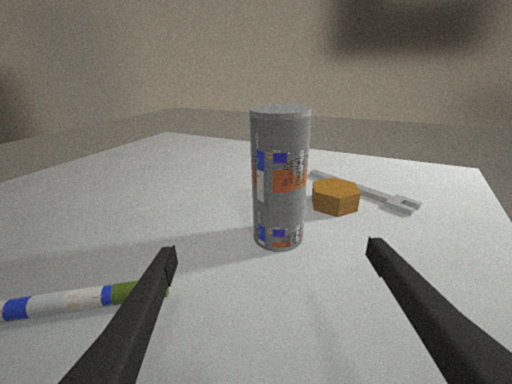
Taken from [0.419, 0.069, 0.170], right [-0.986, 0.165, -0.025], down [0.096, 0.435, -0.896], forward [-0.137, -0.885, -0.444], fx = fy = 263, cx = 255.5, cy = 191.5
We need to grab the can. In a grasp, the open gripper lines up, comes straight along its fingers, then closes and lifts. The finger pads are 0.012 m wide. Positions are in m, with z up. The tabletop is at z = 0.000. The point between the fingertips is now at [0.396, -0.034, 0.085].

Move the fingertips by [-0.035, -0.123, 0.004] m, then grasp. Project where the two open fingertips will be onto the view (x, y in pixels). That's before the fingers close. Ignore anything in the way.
[228, 159] and [331, 156]

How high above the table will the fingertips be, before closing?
0.089 m

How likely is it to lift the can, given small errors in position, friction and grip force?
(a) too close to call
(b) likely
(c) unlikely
b

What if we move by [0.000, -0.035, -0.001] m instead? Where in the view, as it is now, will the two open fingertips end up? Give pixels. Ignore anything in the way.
[182, 218] and [336, 212]

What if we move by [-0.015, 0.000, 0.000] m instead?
[206, 250] and [393, 242]
